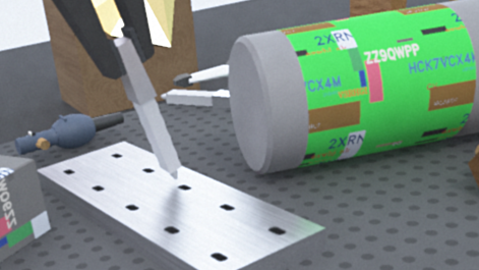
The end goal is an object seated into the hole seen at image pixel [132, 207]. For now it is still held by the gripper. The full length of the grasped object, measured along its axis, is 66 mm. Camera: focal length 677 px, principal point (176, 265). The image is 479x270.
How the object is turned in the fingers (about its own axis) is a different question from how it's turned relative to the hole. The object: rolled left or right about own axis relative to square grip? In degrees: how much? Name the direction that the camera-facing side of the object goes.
Unclear from this view: probably between 29° left and 5° right. A closer look or another angle would help.
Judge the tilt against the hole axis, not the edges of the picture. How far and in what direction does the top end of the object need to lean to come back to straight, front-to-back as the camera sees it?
8° away from the camera
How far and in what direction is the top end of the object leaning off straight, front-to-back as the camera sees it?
8° toward the camera
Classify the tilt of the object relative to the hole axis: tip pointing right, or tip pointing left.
right
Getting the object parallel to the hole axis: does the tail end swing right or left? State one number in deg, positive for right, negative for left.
13
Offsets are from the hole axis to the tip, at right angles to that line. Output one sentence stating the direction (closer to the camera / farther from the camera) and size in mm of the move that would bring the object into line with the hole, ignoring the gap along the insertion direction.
Move it 20.6 mm closer to the camera.
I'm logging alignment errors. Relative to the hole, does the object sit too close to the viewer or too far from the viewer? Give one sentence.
It sits too far from the viewer.
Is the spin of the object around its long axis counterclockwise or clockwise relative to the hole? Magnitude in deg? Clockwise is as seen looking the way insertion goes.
Unclear from this view: probably between 11° clockwise and 23° counterclockwise. A closer look or another angle would help.
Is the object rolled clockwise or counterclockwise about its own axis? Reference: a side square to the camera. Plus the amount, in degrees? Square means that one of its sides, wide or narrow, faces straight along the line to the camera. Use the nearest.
Can't tell exactly from this view: somewhere between 11° clockwise and 23° counterclockwise. I'd look again from closer, or from another side.
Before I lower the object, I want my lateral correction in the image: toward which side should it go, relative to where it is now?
The left.
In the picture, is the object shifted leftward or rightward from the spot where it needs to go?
It's shifted rightward.
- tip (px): (175, 178)
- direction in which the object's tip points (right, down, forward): [0.33, 0.73, 0.59]
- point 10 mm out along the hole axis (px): (128, 185)
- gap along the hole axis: 1.9 mm
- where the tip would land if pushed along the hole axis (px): (175, 182)
